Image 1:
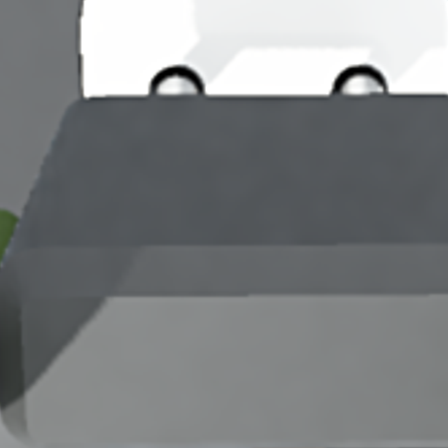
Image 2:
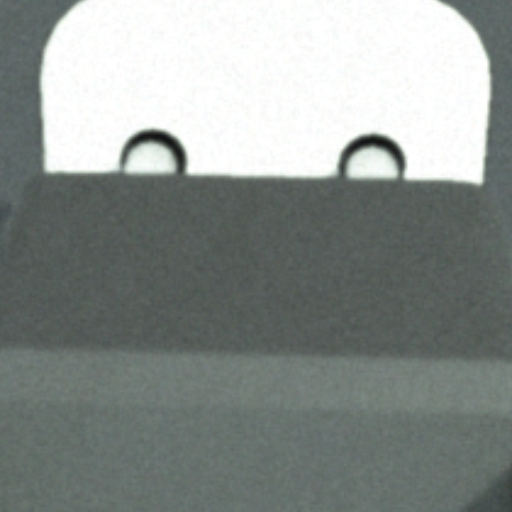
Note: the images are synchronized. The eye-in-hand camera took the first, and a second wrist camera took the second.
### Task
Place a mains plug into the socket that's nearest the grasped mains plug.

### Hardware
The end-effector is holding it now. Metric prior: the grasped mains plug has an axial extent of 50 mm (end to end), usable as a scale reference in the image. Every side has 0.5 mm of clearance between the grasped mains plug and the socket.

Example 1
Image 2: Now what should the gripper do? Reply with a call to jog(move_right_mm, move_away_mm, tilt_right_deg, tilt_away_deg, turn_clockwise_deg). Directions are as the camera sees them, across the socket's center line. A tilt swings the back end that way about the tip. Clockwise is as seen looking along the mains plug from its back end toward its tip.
jog(0.1, 0.0, 0, 0, 0)
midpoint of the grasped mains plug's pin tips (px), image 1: (269, 95)
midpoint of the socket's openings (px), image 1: (267, 91)
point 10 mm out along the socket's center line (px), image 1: (268, 127)
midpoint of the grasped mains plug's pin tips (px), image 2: (261, 166)
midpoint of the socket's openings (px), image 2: (262, 162)
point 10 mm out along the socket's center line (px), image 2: (260, 209)
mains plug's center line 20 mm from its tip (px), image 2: (256, 268)
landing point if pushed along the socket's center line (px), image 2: (261, 162)
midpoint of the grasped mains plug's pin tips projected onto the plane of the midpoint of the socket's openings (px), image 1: (269, 91)
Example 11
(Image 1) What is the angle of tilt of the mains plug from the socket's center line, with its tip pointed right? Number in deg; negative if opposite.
0
